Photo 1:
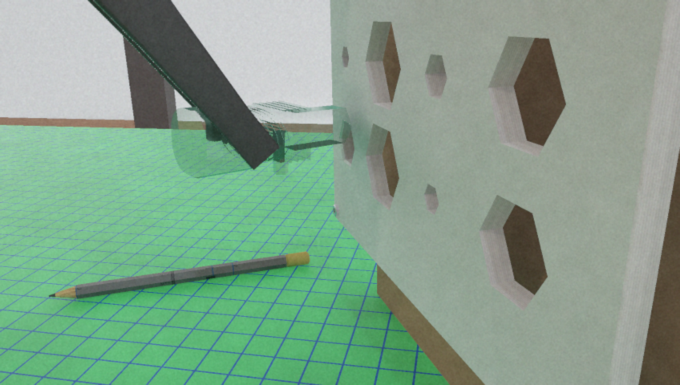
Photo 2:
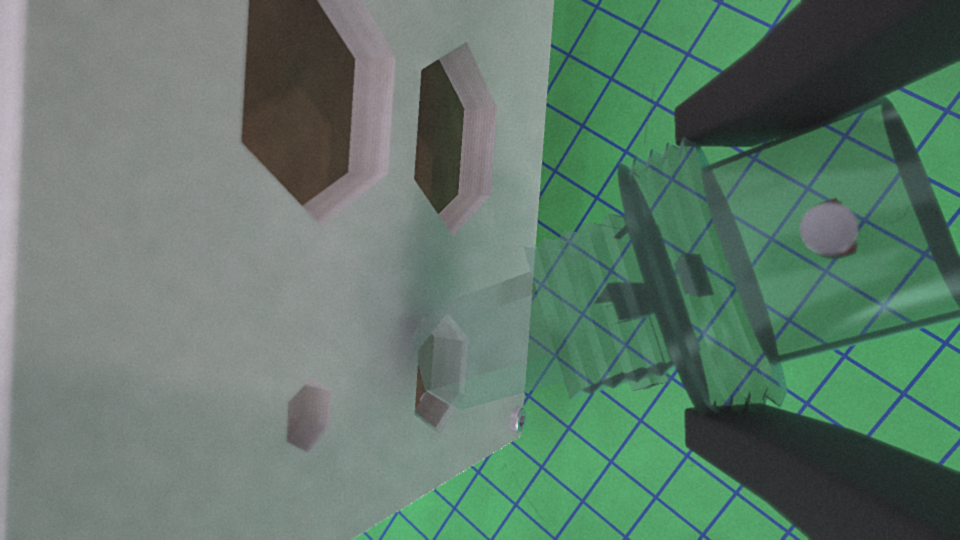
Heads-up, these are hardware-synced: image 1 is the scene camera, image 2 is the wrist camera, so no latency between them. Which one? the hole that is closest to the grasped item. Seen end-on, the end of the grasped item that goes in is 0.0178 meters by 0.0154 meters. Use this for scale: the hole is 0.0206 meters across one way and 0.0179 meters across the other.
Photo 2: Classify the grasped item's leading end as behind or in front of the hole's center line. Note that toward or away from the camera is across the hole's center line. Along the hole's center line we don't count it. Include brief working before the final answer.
Photo 2: tip at [441, 359], hole at [443, 373]
Photo 1: tip at [339, 123], hole at [346, 143]
Let g be the gap along the axis, d the offset away from photo 2's camera, and s the offset downward in photo 2
s ≈ -2.4 mm
In photo 2 it looks -0.7 mm out along the axis: 0.89 g + 0.45 d = -0.7
In photo 1 it looks -8.7 mm across the axis (down is positive): 0.9 d - 0.43 s = -8.7
Solving: g = 4.7 mm, d = -10.8 mm
=> In front

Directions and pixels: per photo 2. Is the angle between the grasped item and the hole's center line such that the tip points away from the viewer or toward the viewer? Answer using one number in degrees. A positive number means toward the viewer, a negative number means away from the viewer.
-8

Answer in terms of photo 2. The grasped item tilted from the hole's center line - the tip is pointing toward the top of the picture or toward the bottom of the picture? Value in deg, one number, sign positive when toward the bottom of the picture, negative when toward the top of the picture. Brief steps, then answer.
Tip at [441, 359]
50 mm back along its center line: [743, 263]
If it were straight, that would be at [763, 410]
The difference has a component of 138.7 px toward the top of the picture
At about 7.33 px/mm, that's 138.7 / 7.33 = 18.9 mm
Its tail end leans asin(18.9 / 50) = 22° that way, so its tip points toward the bottom of the picture
=> 22

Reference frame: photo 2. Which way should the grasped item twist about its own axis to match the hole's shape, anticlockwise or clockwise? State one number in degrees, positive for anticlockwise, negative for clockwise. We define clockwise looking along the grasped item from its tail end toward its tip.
1
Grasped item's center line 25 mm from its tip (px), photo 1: [293, 129]
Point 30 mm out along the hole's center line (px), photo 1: [281, 148]
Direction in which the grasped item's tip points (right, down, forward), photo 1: [0.76, -0.17, 0.63]
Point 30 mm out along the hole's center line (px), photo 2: [603, 400]
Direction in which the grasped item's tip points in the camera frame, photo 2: [-0.84, 0.32, 0.45]
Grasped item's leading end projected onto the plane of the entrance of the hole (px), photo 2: [417, 355]
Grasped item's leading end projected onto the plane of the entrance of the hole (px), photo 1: [349, 123]

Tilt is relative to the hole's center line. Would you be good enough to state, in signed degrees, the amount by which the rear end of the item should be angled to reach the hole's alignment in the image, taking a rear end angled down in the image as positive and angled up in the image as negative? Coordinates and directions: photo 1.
-3°

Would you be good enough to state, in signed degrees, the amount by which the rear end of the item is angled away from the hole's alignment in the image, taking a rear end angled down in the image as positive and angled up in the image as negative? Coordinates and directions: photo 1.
+3°

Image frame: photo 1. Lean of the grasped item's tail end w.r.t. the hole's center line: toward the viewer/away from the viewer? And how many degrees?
23 deg toward

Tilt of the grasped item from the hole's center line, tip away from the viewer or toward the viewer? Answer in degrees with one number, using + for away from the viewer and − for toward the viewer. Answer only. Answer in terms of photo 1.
23
